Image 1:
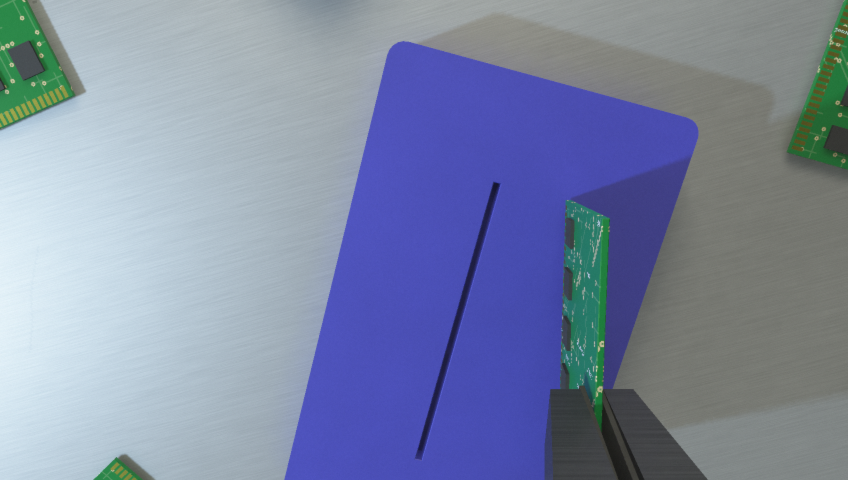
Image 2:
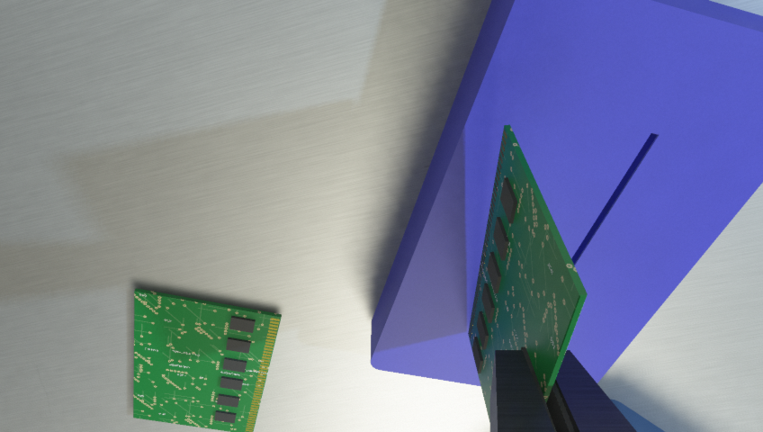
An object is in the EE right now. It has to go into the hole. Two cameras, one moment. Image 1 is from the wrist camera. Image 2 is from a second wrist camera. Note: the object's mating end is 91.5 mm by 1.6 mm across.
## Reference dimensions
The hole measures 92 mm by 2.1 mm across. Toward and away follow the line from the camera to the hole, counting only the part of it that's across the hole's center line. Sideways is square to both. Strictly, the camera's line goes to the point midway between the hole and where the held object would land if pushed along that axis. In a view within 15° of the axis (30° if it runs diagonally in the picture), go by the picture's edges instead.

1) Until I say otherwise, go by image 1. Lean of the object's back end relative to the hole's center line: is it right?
no
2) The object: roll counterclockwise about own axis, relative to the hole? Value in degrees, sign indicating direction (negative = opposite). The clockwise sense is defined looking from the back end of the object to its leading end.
+15
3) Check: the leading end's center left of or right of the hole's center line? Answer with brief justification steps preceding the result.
Leading end at (563, 351), hole at (456, 327)
Gap along the axis ≈ 4.2 mm
Pushed straight in, it lands at (560, 346)
Its miss has a component of 91.0 px right
Scale that way ≈ 3.25 px/mm
Offset = 91.0 / 3.25 = 28.0 mm
Final answer: right
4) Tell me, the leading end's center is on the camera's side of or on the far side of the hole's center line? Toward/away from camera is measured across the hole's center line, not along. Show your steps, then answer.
Image 1: leading end at (563, 351), hole at (456, 327)
Image 2: leading end at (485, 246), hole at (579, 251)
Let g be the gap along the axis, d the offset away from image 1's camera, and s the offset to the right in image 1
s ≈ 28.0 mm
In image 1 it looks 11.7 mm out along the axis: 0.33 g + 0.92 d - 0.2 s = 11.7
In image 2 it looks -11.2 mm out along the axis: 0.71 g - 0.7 d - 0.07 s = -11.2
Solving: g = 4.1 mm, d = 17.3 mm
Final answer: far side
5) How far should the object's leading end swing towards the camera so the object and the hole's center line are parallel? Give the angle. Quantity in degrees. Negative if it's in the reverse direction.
+6
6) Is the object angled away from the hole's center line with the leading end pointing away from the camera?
yes
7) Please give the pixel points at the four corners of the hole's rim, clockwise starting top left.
(492, 188), (499, 189), (423, 455), (416, 453)
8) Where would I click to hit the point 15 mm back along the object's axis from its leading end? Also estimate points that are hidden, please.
(570, 367)
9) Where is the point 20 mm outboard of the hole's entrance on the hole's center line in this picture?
(459, 351)
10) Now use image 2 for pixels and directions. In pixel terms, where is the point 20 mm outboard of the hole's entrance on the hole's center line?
(597, 296)
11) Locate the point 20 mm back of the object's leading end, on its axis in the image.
(500, 295)
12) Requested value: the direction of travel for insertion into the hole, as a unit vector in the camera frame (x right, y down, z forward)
[0.00, -0.62, 0.78]
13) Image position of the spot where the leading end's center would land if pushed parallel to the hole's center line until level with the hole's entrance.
(483, 237)
